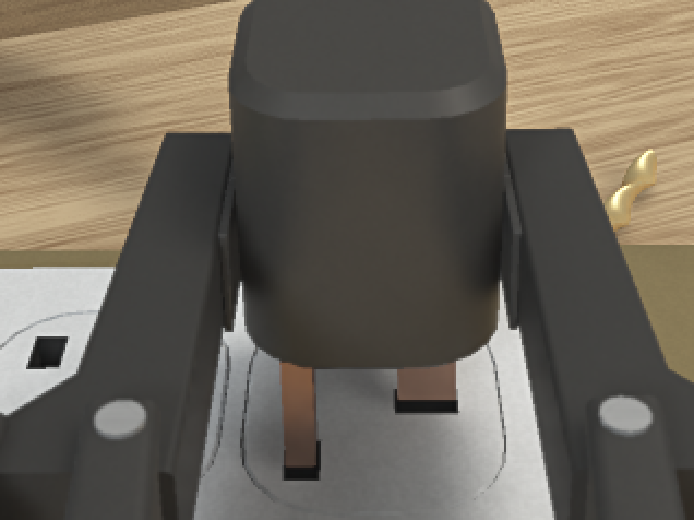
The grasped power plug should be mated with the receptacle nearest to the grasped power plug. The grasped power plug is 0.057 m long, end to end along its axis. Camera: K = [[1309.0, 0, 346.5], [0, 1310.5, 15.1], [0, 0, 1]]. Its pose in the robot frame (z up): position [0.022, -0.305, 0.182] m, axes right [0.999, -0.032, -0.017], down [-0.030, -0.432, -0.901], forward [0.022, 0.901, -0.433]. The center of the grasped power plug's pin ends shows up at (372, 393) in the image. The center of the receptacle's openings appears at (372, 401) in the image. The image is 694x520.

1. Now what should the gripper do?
It's lined up and straight, so guide it straight in.
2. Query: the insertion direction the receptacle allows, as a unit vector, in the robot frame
[0.00, 0.00, -1.00]
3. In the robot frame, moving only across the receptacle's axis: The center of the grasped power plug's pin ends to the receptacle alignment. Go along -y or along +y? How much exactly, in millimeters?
-y, 0.2 mm
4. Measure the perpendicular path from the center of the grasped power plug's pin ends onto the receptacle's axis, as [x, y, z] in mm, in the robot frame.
[0.0, -0.2, 0.0]
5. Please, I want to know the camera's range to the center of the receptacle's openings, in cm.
19.2 cm
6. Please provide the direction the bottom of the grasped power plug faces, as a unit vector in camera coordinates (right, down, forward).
[0.02, 0.90, 0.43]
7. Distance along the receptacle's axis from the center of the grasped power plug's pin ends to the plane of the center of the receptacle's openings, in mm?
1.4 mm
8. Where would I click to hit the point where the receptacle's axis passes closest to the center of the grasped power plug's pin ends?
(372, 394)
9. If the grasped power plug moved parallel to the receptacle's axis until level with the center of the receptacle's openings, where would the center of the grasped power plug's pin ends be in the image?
(372, 400)
